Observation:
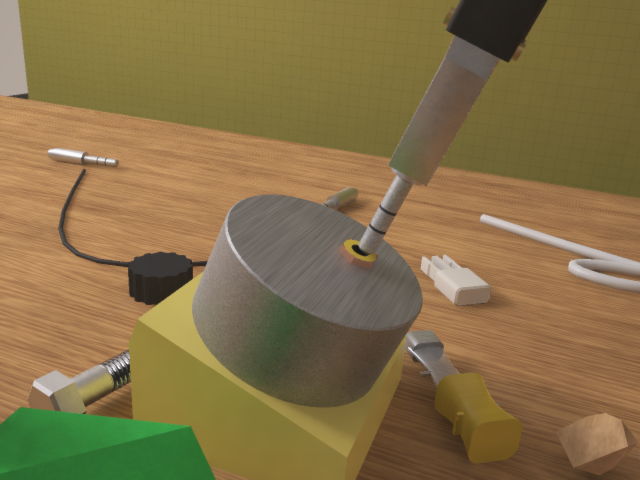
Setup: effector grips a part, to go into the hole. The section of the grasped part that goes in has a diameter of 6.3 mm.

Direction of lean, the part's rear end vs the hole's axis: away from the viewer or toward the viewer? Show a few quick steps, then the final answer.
If it were straight, the part would be seen about 64° from end-on
It's seen about 68° from end-on
Its rear end leans 68 - 64 = 4° away from the viewer, so its tip points toward the viewer
Answer: Away
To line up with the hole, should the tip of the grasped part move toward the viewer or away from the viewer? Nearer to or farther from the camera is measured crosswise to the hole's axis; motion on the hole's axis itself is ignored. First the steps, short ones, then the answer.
Tip at [365, 250], hole at [360, 250]
Gap along the axis ≈ 0.3 mm
Pushed straight in, it lands at [365, 251]
Its miss has a component of 1.6 px away from the viewer
Scale that way ≈ 1.28 px/mm
Offset = 1.6 / 1.28 = 1.2 mm
Answer: Toward
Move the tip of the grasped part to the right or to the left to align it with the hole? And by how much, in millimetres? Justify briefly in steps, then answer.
Tip at [365, 250], hole at [360, 250]
Gap along the axis ≈ 0.3 mm
Pushed straight in, it lands at [365, 251]
Its miss has a component of 4.7 px to the right
Scale that way ≈ 2.91 px/mm
Offset = 4.7 / 2.91 = 1.6 mm
Answer: Left, 1.6 mm
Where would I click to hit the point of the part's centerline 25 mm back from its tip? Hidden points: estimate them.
[399, 189]
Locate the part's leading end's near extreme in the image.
[364, 252]
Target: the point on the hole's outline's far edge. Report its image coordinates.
[362, 246]
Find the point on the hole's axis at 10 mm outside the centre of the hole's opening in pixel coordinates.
[373, 227]
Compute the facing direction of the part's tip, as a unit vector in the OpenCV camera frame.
[-0.42, 0.82, 0.40]
